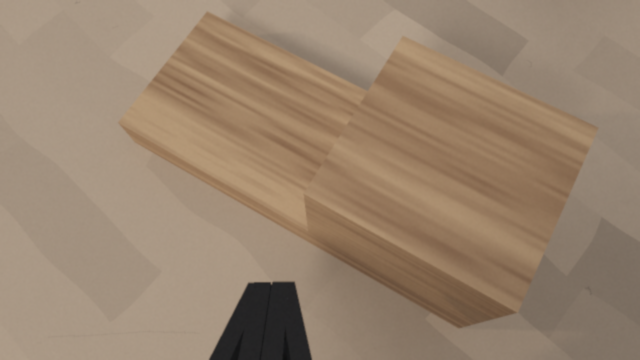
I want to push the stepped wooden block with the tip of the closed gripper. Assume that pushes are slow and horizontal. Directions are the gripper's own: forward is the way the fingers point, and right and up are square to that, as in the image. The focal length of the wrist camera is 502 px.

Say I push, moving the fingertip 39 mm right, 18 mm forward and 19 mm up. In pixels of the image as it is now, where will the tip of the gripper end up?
(451, 191)

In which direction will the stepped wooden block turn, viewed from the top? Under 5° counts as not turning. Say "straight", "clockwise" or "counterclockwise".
counterclockwise

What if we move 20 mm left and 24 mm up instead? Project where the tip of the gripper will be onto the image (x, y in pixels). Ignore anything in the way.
(156, 214)

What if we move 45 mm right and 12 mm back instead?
(518, 356)

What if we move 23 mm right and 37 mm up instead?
(392, 141)

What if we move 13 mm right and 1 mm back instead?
(336, 318)

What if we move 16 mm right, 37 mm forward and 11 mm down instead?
(344, 262)

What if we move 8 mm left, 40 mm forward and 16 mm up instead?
(252, 168)

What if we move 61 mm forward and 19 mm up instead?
(286, 135)
